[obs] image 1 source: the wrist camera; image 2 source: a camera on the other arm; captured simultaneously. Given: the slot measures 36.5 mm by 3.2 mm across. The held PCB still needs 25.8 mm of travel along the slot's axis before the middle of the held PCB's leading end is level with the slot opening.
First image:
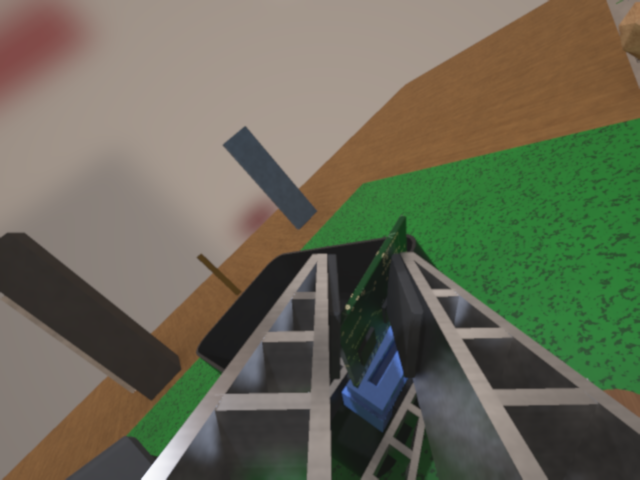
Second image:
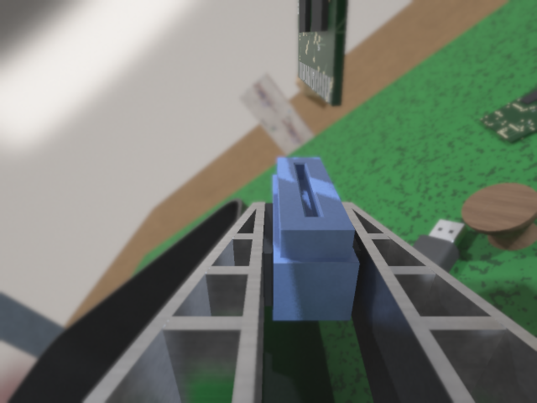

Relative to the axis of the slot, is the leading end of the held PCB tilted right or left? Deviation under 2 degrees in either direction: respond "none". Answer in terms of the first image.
Right
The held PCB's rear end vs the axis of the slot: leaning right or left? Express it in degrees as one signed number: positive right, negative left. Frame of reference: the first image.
-4.3
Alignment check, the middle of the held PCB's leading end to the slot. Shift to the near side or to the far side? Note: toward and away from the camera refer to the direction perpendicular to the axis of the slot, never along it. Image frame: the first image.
Far side
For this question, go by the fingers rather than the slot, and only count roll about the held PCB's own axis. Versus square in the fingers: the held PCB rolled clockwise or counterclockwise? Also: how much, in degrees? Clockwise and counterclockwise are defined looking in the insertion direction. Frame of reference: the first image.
Clockwise, 32.5 degrees
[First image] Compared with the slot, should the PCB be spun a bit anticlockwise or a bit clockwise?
clockwise
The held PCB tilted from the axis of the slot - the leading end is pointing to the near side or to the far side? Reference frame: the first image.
Far side
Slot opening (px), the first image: (396, 343)
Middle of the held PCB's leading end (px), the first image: (381, 337)
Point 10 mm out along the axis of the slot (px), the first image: (398, 331)
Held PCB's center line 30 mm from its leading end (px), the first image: (375, 289)
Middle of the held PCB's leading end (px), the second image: (314, 88)
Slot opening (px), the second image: (305, 183)
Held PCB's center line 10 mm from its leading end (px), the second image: (315, 31)
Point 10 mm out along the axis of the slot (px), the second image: (307, 148)
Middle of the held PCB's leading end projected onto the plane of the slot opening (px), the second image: (307, 202)
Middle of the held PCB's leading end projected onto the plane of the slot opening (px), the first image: (380, 366)
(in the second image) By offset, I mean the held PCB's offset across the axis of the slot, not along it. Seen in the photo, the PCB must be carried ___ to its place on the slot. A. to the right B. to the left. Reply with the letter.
B
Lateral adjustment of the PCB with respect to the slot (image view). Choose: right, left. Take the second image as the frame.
Left
